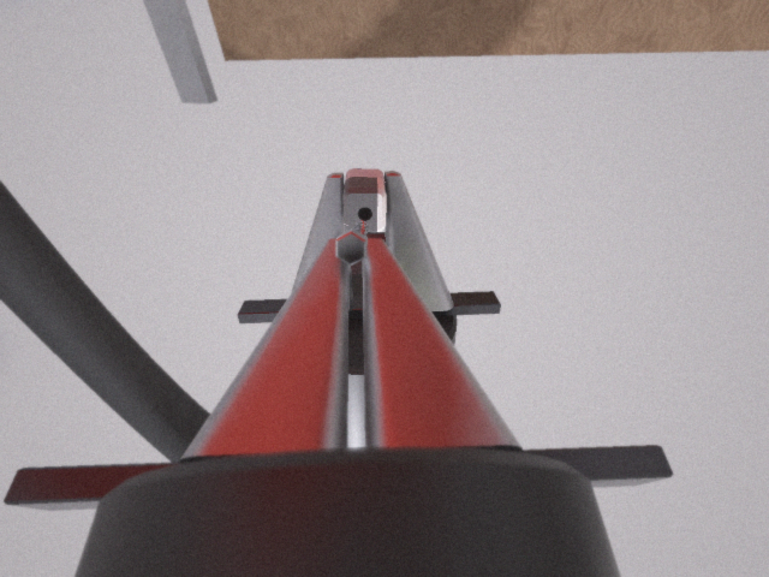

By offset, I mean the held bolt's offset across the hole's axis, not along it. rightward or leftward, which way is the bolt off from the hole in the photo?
leftward
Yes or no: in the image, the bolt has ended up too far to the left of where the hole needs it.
Yes
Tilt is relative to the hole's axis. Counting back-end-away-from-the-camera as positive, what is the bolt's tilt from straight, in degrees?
-17 degrees
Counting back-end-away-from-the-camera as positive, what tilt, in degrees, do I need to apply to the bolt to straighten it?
17 degrees
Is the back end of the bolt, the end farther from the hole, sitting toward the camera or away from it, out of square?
Toward the camera
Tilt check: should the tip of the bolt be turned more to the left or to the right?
left
